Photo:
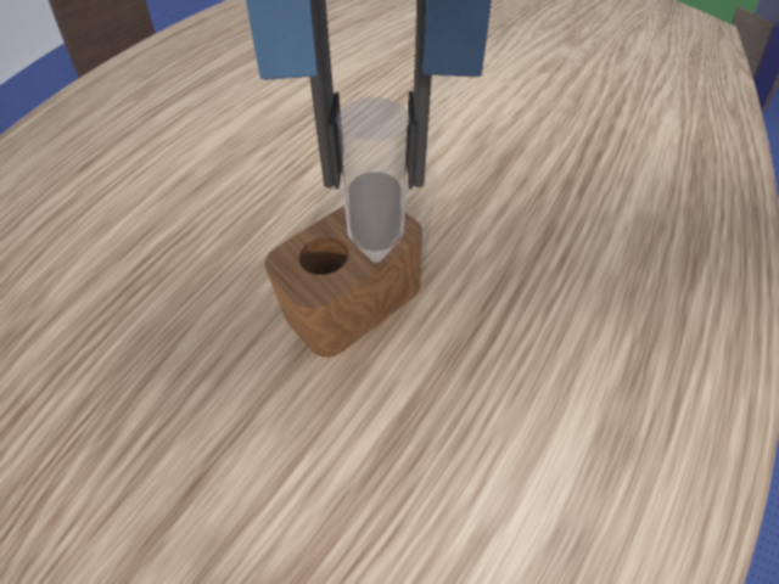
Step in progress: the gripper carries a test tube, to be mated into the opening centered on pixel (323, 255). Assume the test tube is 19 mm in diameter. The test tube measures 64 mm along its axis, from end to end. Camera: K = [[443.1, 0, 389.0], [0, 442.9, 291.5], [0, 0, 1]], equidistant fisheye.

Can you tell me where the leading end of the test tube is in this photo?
[376, 257]

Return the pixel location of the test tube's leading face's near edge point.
[377, 262]

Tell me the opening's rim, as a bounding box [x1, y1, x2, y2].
[298, 237, 348, 275]

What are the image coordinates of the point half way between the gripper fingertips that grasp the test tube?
[374, 169]

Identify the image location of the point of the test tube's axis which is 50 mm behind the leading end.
[373, 156]

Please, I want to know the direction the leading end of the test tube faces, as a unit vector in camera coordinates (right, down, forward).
[-0.01, 0.50, 0.86]

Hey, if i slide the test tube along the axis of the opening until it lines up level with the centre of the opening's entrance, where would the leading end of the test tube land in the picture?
[378, 285]

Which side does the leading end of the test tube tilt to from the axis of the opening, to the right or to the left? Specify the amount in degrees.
Left, 1 degree

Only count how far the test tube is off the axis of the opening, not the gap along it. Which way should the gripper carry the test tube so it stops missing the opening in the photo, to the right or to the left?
It should carry it to the left.

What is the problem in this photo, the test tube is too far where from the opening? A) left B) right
B

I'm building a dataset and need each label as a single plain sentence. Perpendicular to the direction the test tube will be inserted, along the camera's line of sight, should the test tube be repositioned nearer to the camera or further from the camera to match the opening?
It should be repositioned further from the camera.

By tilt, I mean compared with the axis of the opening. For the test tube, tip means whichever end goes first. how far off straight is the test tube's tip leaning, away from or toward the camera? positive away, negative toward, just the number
+7°

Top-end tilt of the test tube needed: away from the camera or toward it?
The top end needs tilting 7° away from the camera.

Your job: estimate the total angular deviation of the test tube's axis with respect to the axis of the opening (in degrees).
7 degrees
